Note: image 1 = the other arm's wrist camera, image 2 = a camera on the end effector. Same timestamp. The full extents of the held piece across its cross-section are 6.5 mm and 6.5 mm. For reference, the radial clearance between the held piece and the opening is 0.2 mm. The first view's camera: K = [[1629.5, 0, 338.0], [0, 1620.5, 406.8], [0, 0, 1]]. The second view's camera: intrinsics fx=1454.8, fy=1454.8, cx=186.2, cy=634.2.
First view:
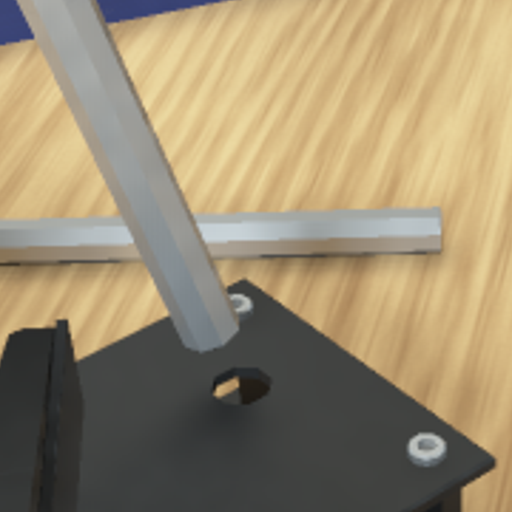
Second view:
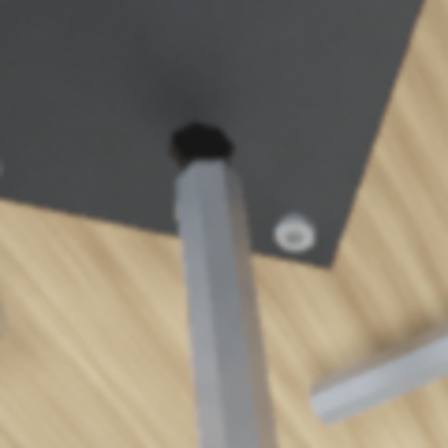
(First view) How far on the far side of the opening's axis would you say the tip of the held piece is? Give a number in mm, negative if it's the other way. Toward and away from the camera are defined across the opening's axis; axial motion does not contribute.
0

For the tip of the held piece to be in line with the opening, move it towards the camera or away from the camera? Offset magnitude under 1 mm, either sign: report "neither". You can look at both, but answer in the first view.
neither

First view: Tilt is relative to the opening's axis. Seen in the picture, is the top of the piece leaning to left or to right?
left

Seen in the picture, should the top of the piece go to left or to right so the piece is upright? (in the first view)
right

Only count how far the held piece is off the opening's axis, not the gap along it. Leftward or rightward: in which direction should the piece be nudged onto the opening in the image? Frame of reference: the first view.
Rightward
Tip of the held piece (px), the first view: (212, 333)
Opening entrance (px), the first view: (241, 385)
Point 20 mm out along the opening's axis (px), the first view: (226, 245)
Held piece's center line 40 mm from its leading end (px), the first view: (72, 33)
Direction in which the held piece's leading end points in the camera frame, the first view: [0.30, 0.71, 0.64]
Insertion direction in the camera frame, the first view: [0.04, 0.76, 0.64]
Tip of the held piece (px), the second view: (208, 189)
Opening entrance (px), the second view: (201, 149)
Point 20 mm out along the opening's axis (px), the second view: (177, 286)
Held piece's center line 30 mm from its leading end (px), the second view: (229, 371)
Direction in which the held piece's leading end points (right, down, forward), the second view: [-0.05, -0.74, 0.67]
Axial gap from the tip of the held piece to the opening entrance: 8 mm
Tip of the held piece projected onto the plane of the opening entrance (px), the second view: (217, 134)
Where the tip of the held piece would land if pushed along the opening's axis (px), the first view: (219, 388)

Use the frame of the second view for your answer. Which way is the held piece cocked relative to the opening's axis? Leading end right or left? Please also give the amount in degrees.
Left, 9 degrees

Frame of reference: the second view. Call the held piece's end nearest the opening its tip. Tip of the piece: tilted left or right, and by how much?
Left by 9°
